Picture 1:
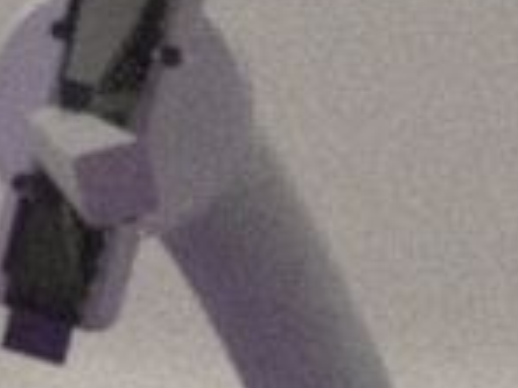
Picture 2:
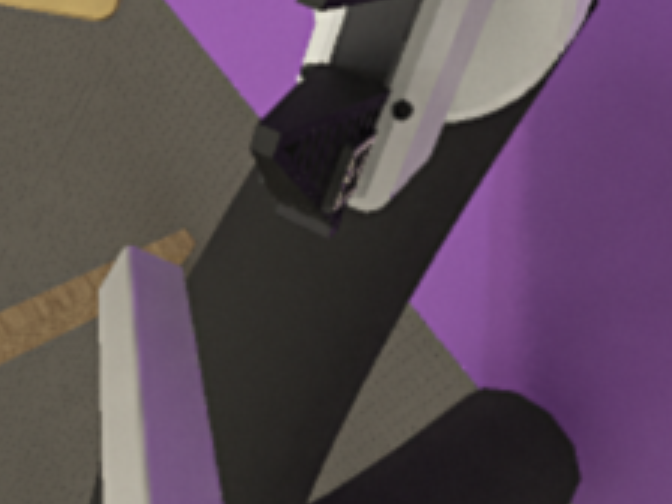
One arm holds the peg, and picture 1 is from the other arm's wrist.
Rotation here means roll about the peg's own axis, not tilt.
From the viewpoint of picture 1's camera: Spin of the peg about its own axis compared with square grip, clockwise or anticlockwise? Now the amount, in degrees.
Anticlockwise, 28°
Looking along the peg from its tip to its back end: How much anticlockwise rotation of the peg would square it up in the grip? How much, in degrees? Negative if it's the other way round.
-28
